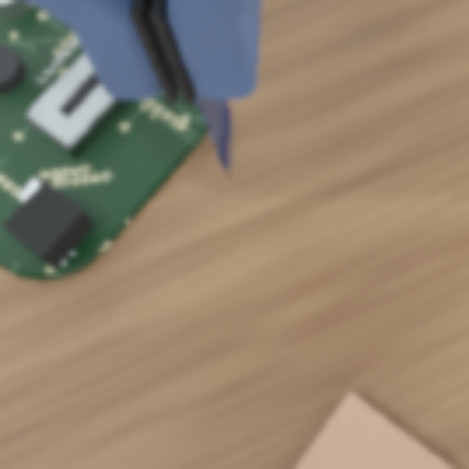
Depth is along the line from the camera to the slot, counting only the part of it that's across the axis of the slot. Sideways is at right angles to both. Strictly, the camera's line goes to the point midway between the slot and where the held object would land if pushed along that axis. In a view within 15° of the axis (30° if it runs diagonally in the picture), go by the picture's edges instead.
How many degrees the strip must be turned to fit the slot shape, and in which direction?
37° clockwise
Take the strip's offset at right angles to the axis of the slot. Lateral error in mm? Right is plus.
15.1 mm
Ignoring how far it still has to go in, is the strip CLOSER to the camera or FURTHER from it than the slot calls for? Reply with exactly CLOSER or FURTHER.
CLOSER
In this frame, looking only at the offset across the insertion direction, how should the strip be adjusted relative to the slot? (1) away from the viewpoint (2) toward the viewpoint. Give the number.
1
